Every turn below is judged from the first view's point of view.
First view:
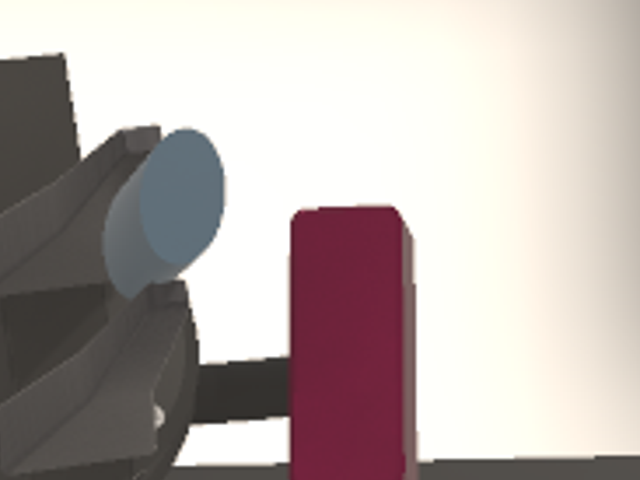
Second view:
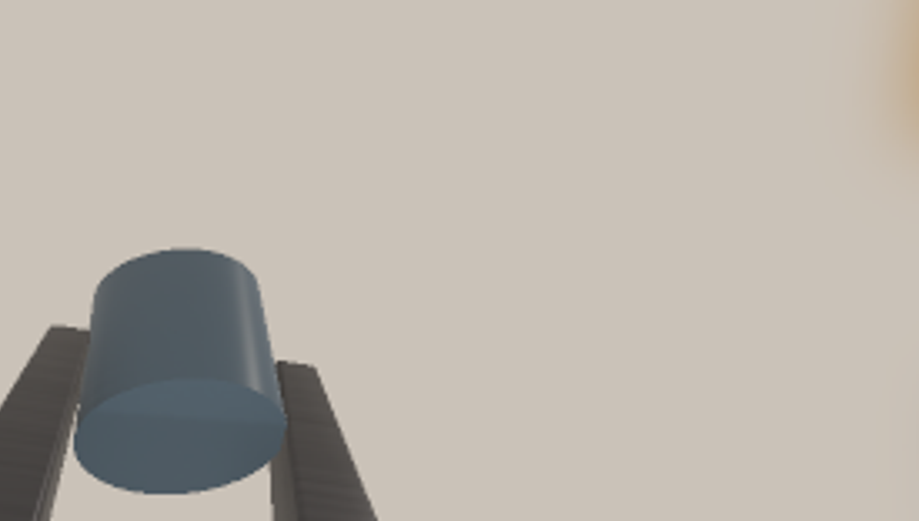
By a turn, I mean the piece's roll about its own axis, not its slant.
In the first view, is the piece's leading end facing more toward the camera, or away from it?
toward
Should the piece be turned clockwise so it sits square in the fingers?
no
